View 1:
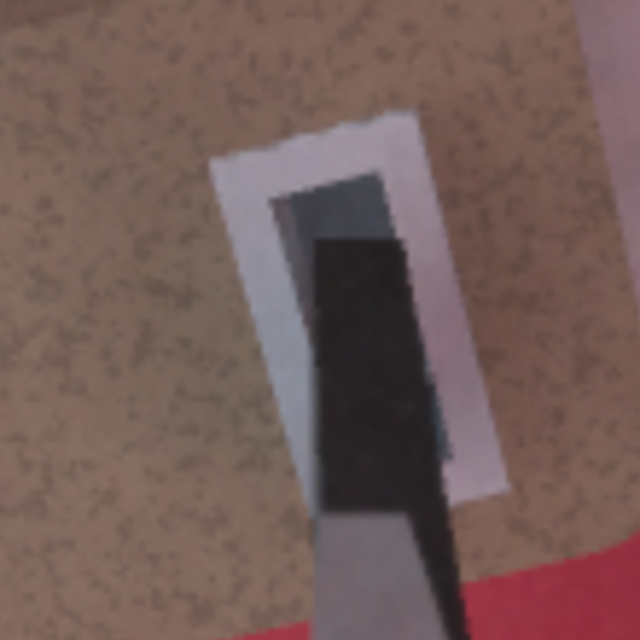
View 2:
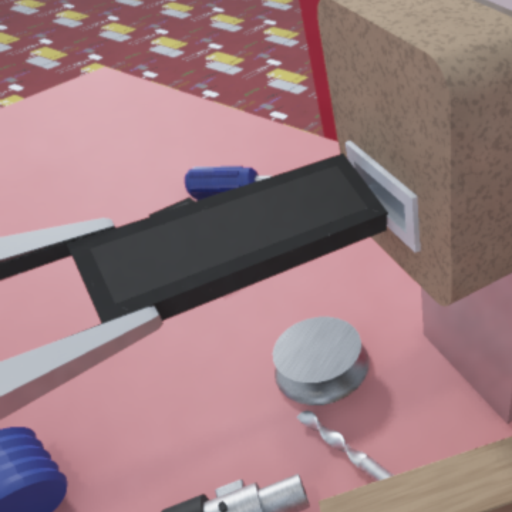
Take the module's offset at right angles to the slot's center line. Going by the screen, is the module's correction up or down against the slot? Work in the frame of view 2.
The correction is down on the screen.

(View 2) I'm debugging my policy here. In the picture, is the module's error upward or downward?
Upward

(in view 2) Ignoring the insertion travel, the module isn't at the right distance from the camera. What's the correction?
Bring it closer to the camera.

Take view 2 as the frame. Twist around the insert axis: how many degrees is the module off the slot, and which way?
15°, clockwise
